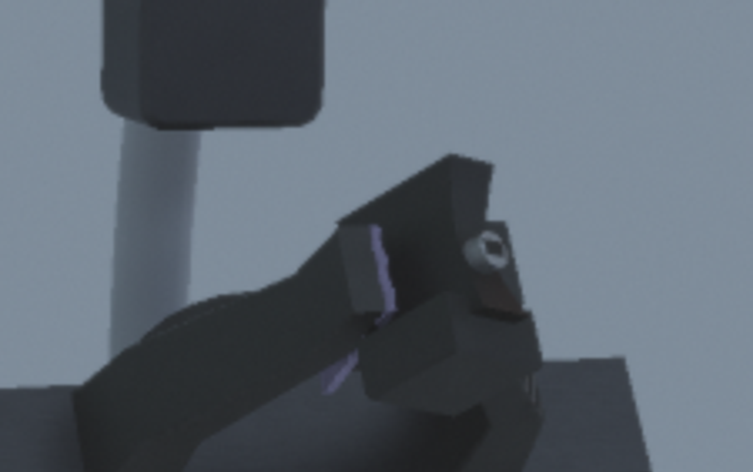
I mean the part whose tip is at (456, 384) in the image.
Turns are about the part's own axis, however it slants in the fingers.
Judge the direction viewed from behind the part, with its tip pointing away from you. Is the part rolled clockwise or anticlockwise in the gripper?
anticlockwise
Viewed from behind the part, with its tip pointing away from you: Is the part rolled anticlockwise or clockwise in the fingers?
anticlockwise
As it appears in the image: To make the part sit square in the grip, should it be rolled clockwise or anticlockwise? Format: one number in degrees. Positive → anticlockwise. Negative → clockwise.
26
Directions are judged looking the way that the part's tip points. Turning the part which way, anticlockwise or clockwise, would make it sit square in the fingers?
clockwise
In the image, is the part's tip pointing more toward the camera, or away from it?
toward
